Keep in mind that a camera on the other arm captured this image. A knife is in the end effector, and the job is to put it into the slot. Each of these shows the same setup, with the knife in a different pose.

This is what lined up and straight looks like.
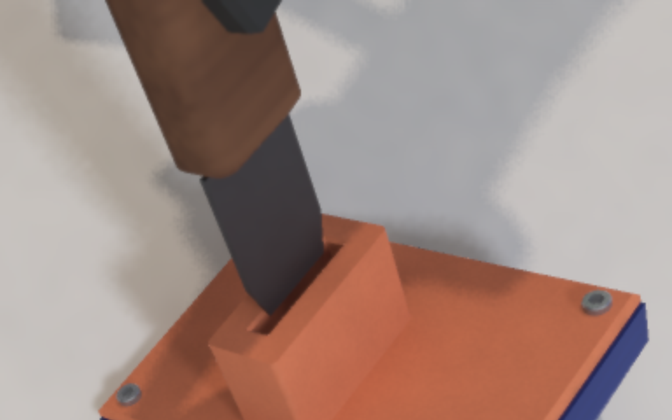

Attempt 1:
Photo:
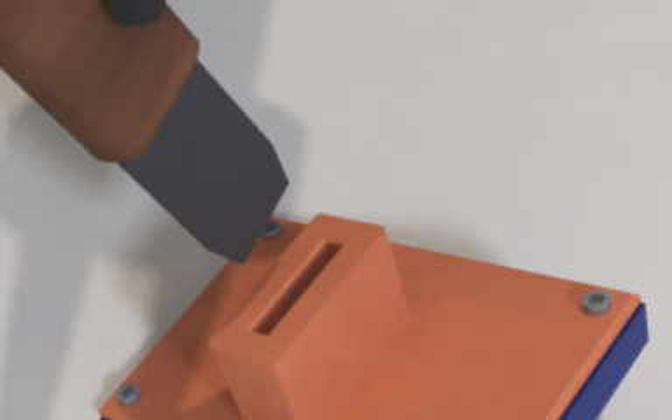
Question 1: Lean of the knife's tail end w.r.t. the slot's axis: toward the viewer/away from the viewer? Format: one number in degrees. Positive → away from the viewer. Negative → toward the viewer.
-4
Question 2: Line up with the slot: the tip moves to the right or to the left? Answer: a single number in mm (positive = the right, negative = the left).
1.4
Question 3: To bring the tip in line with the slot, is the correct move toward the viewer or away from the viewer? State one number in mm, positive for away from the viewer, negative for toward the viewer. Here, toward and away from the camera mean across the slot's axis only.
-4.2
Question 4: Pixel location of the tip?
x=265, y=223
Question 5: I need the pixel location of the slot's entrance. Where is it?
x=296, y=285
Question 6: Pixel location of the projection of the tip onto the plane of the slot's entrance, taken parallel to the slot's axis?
x=284, y=274

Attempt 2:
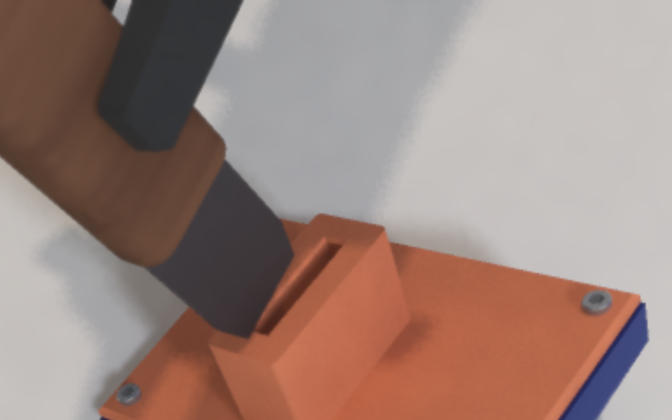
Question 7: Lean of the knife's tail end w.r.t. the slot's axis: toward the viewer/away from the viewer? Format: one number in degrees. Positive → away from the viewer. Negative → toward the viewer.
-13
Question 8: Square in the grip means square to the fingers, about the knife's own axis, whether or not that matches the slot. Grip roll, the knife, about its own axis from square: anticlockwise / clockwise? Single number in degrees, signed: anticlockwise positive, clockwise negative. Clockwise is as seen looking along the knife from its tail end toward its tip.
-11
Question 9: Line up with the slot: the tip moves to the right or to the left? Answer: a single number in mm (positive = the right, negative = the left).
5.2
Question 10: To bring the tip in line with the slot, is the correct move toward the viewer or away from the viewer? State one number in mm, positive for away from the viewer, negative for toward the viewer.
4.8
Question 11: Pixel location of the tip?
x=270, y=296
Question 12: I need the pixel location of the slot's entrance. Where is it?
x=296, y=285
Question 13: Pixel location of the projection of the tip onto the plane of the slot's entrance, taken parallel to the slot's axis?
x=276, y=311

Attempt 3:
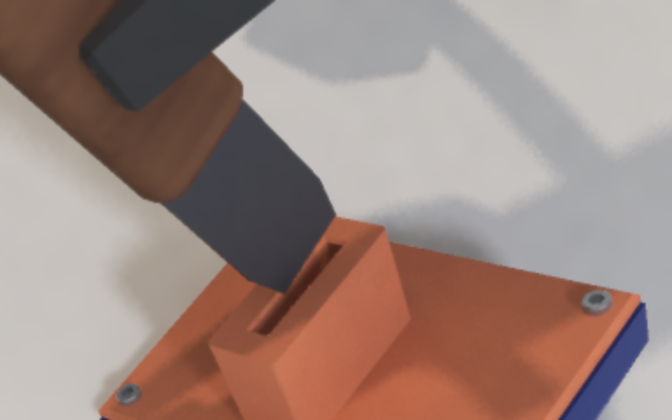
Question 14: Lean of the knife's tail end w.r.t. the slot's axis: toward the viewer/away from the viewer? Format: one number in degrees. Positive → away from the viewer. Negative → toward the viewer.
-3
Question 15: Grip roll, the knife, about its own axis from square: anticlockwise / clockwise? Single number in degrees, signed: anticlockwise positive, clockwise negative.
14
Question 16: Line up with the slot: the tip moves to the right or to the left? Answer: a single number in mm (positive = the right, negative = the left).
-4.0
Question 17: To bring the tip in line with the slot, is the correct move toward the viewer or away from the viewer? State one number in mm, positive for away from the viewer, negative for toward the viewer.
-3.3
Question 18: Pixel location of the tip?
x=309, y=254
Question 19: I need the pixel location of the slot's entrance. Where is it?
x=296, y=285
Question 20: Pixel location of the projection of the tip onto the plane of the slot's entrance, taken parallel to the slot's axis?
x=313, y=266

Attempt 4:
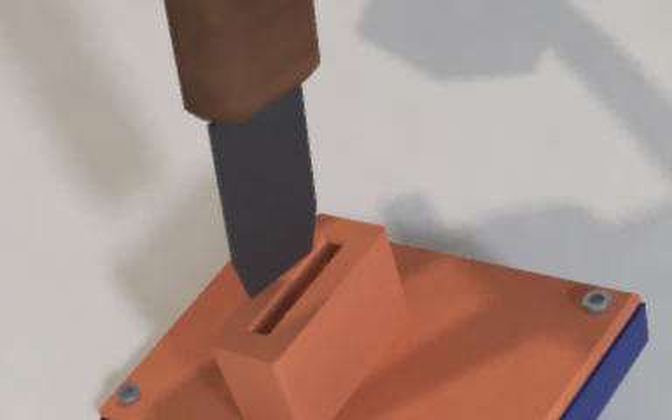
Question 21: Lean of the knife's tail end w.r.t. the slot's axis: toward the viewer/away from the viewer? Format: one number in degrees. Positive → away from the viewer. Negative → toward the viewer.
8
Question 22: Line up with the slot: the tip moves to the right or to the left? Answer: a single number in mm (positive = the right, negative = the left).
1.9
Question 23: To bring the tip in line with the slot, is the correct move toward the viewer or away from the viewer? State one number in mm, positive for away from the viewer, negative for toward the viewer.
5.7
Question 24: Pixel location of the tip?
x=281, y=274
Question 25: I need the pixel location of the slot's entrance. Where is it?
x=296, y=285
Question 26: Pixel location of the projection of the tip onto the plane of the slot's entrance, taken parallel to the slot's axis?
x=294, y=307

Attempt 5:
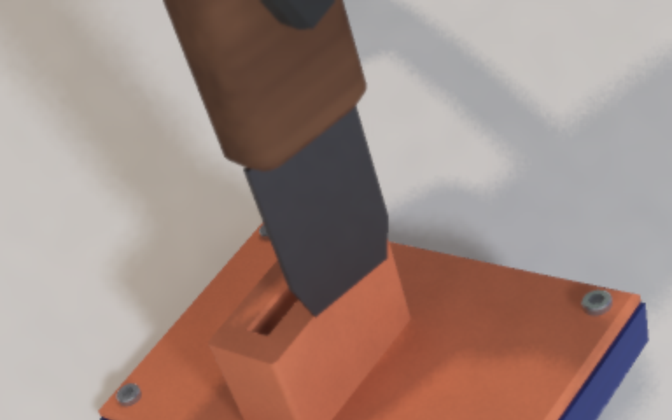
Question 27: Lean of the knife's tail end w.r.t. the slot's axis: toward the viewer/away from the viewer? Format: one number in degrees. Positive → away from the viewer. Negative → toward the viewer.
2
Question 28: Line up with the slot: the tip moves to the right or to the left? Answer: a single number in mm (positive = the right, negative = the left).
-8.8
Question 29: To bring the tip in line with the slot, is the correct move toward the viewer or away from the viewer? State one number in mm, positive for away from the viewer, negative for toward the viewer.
9.9
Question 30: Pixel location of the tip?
x=350, y=287
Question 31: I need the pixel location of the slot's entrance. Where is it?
x=296, y=285
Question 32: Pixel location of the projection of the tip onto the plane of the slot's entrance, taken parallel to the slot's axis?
x=355, y=301

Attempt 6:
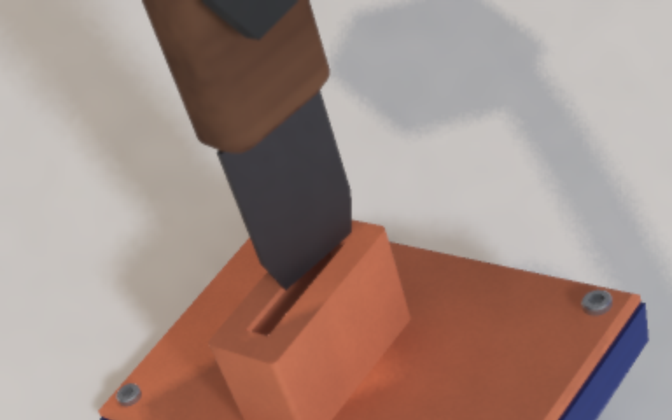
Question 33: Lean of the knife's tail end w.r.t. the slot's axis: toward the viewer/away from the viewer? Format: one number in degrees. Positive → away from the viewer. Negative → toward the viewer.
0
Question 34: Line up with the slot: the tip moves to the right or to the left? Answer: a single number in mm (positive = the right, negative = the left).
-5.0
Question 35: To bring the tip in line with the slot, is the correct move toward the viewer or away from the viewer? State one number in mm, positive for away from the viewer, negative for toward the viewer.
-4.2
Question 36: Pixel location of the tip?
x=317, y=260
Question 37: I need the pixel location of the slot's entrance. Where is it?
x=296, y=285
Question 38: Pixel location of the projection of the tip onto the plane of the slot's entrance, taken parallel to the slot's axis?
x=318, y=261

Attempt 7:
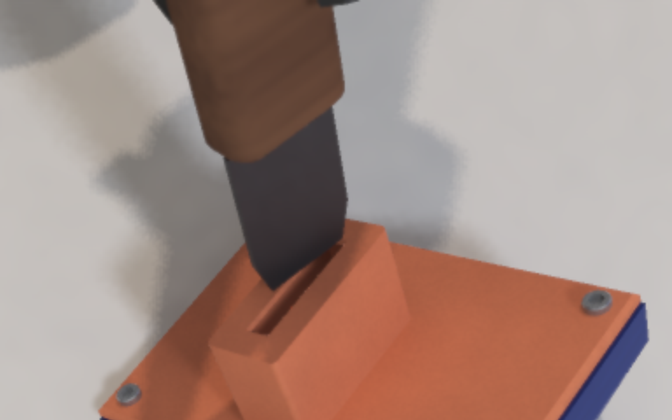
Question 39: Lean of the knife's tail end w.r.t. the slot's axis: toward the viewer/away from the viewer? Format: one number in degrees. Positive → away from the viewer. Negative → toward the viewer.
-6
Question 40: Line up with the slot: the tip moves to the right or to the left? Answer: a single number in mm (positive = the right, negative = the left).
-3.0
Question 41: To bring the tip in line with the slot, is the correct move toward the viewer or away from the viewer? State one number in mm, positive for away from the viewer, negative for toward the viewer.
-4.0
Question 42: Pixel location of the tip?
x=307, y=264
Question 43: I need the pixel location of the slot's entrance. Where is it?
x=296, y=285
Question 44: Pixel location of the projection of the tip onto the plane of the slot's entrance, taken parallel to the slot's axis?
x=307, y=266
